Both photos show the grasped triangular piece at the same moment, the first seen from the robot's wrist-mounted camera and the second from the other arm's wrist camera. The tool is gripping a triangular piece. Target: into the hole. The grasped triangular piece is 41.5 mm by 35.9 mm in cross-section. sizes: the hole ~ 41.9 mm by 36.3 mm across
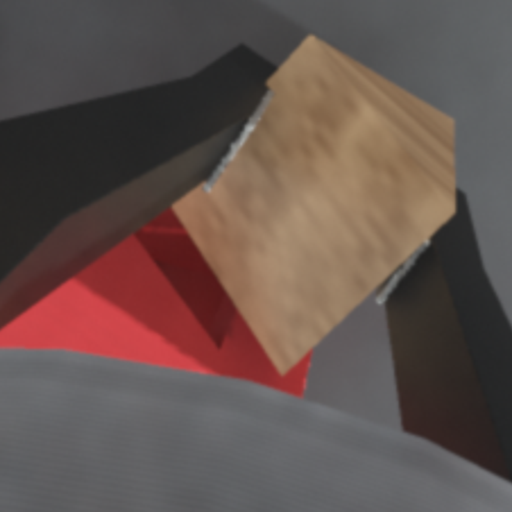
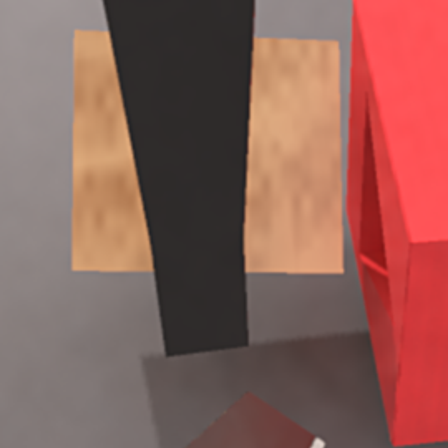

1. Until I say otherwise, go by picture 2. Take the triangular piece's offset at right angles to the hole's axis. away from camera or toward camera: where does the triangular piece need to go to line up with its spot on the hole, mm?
toward camera, 7.5 mm

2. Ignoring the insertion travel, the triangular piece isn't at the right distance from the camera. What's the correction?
Bring it closer to the camera.

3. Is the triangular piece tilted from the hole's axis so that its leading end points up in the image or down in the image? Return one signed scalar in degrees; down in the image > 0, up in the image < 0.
5

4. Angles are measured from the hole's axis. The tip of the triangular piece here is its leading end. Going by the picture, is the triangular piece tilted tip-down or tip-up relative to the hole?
tip-down

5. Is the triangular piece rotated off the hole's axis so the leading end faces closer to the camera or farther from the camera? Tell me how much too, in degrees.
1 deg closer

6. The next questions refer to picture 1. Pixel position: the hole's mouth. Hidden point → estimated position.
(196, 253)

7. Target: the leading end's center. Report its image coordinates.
(257, 270)

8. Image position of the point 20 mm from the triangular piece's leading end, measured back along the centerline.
(322, 205)

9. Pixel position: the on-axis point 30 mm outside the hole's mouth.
(284, 143)

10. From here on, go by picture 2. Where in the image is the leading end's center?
(334, 175)

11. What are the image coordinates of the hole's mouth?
(372, 222)

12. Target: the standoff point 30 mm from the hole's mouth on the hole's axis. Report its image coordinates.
(201, 235)

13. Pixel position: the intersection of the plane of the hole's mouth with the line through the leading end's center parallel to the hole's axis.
(363, 173)

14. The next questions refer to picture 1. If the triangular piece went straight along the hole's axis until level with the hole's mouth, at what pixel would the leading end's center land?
(242, 288)
